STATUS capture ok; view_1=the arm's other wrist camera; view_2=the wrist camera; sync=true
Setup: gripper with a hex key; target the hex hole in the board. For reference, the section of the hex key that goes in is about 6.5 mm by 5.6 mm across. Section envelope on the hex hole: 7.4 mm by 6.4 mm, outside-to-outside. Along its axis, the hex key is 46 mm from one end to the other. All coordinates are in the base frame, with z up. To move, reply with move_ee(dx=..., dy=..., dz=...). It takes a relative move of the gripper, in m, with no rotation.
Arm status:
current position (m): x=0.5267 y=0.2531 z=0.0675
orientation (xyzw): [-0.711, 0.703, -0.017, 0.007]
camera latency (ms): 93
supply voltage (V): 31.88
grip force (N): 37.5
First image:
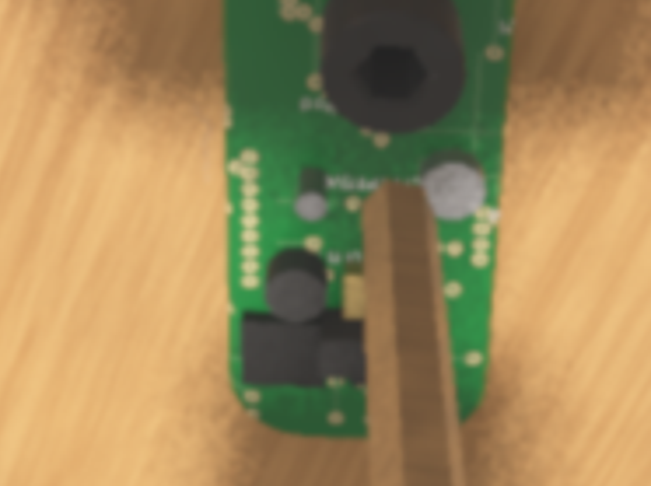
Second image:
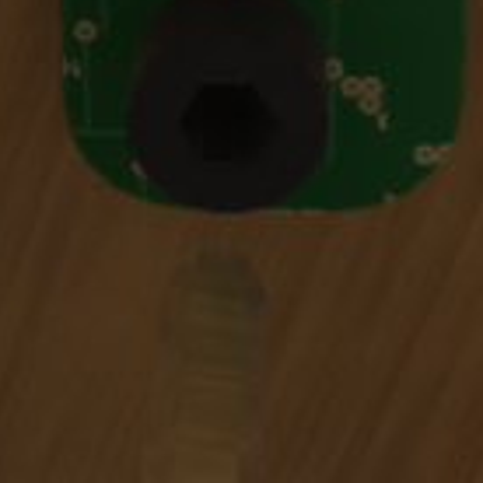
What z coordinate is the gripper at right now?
0.0675

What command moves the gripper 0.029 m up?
move_ee(dx=0.0000, dy=0.0000, dz=0.0290)

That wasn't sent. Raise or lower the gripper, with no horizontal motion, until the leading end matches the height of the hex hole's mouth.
move_ee(dx=0.0000, dy=0.0000, dz=-0.0187)
